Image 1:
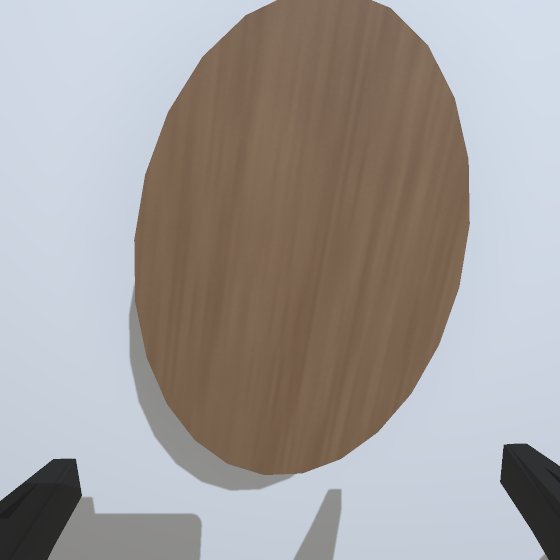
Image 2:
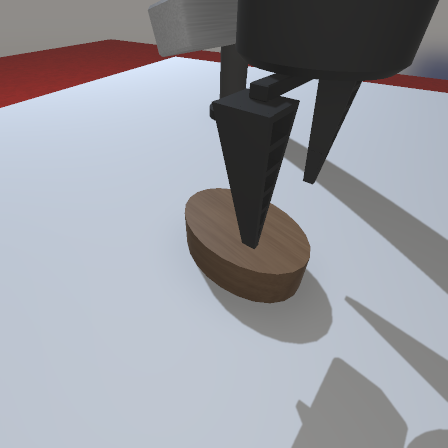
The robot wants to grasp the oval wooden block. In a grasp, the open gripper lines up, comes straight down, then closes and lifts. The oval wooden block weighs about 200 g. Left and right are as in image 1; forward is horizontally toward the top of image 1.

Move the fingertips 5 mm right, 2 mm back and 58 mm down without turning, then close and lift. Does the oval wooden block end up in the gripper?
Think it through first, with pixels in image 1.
Open fingertips: [165, 365] and [439, 355]
Their height above the table: 19 mm
Way in: clear.
The fingers overlap it by 20 mm from their tips.
Width at the pads: 73 mm
Once gripped, the pads press on it about 20° from head-on.
Weight: about 200 g
Center of mass: [296, 248], 37 mm horizontally from the middle of where it's gripped
The pads can hold that.
Answer: Yes.

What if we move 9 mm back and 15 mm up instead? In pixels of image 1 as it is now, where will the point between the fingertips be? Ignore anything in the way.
[291, 559]
